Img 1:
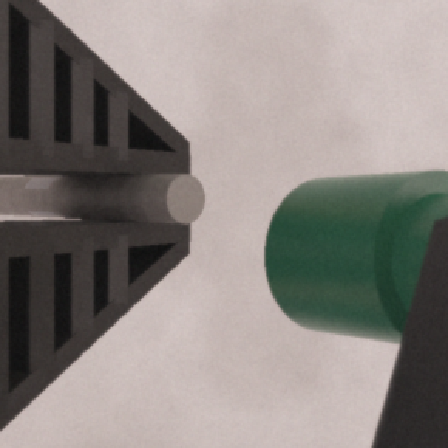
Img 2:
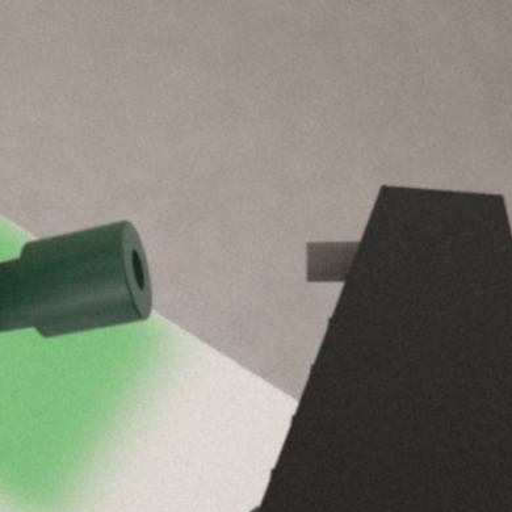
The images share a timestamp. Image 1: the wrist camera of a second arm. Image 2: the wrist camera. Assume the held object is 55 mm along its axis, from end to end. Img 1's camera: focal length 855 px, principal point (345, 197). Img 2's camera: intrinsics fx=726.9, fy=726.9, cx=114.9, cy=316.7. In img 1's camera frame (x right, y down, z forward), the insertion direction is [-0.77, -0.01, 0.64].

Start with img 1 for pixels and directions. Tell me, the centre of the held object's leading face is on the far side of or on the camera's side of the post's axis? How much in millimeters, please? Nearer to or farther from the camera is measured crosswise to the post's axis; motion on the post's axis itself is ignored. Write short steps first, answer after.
Img 1: leading end at (325, 254), post at (186, 199)
Img 2: leading end at (138, 269), post at (306, 262)
Let g be the gap along the axis, d the offset away from img 1's camera, and s the offset downward in img 1
s ≈ 4.8 mm
In img 1 it looks 12.4 mm out along the axis: 0.64 g + 0.77 d - 0.03 s = 12.4
In img 2 it looks 21.8 mm out along the axis: 1.0 g + 0.02 s = 21.8
Solving: g = 21.7 mm, d = -1.7 mm
=> Camera's side, 1.7 mm
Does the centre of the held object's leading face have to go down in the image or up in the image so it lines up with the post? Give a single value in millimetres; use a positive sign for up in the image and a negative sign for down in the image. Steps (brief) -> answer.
Leading end at (325, 254), post at (186, 199)
Gap along the axis ≈ 21.7 mm
Pushed straight on, it lands at (171, 243)
Its miss has a component of 45.0 px down in the image
Scale that way ≈ 9.38 px/mm
Offset = 45.0 / 9.38 = 4.8 mm
=> 4.8
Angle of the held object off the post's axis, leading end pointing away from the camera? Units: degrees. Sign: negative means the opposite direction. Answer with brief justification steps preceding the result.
If it were straight, the held object would be seen about 49° from end-on
It's seen about 38° from end-on
Its back end leans 49 - 38 = 11° towards the camera, so its leading end points away from the camera
=> 11
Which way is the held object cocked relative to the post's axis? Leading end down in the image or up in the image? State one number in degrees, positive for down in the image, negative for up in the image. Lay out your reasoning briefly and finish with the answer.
Leading end at (325, 254)
10 mm back along its center line: (402, 257)
If it were straight, that would be at (416, 260)
The difference has a component of 3.0 px up in the image
At about 12.3 px/mm, that's 3.0 / 12.3 = 0.2 mm
Its back end leans asin(0.2 / 10) = 1° that way, so its leading end points down in the image
=> 1
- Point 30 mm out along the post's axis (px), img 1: (414, 203)
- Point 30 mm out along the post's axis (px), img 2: (90, 264)
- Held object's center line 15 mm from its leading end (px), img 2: (35, 290)
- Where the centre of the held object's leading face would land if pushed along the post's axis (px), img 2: (305, 268)
